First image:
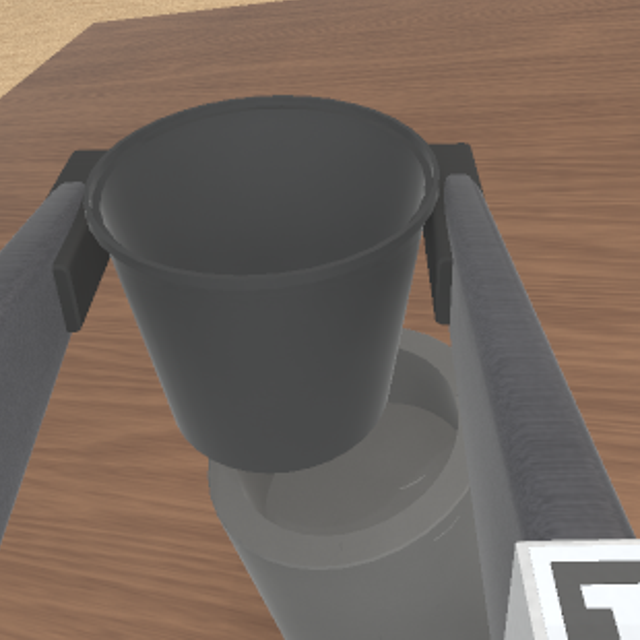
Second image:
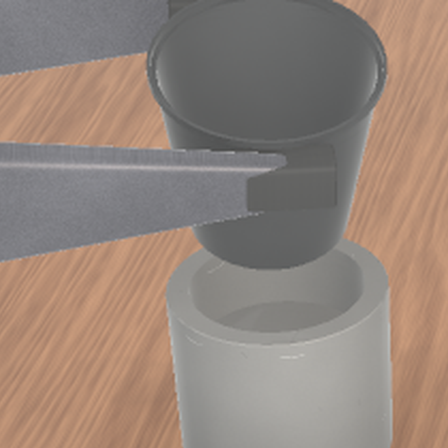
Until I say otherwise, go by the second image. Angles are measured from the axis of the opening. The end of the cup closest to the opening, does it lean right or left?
It leans left.
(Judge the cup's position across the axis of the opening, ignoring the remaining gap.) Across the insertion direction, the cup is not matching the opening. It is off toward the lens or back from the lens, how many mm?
Back from the lens, 9.2 mm.
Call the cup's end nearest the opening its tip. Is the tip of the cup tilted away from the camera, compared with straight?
Yes
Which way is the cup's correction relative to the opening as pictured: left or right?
Right
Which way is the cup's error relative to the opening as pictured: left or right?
Left
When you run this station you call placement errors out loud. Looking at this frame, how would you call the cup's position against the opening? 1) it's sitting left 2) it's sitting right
1
